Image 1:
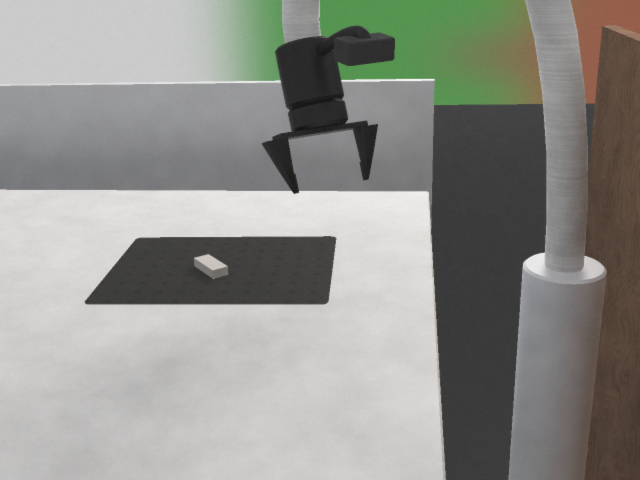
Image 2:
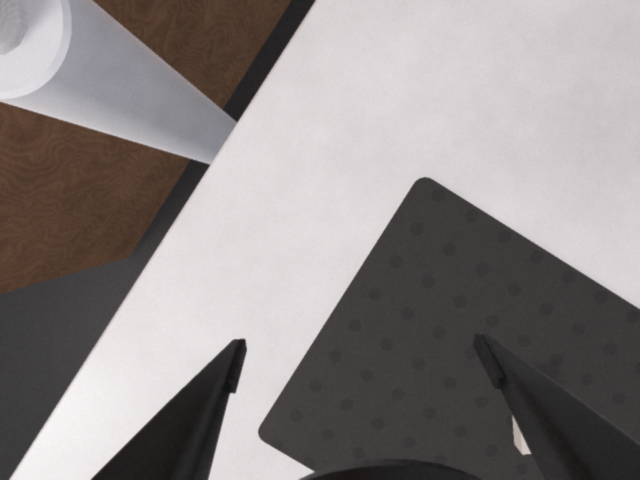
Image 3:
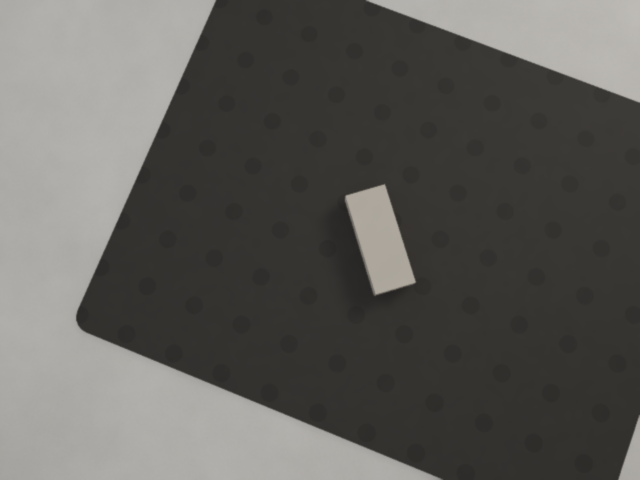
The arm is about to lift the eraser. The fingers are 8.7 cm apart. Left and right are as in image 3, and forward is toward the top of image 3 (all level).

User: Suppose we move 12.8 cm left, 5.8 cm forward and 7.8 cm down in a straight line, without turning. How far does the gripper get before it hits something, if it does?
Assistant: All the way
